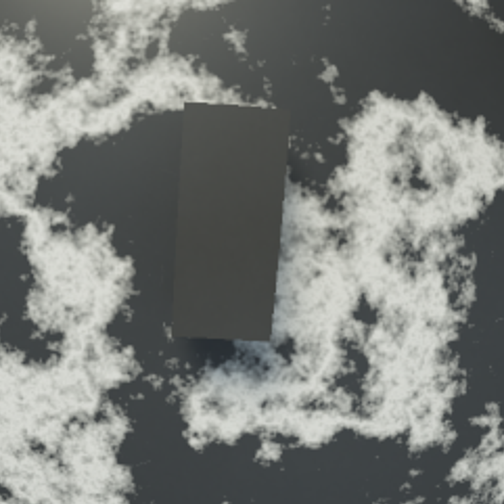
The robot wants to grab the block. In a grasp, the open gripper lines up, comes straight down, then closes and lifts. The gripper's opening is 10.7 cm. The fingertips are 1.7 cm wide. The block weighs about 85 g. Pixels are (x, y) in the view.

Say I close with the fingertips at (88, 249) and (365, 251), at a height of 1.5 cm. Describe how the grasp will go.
It's held firmly, and lifts cleanly.
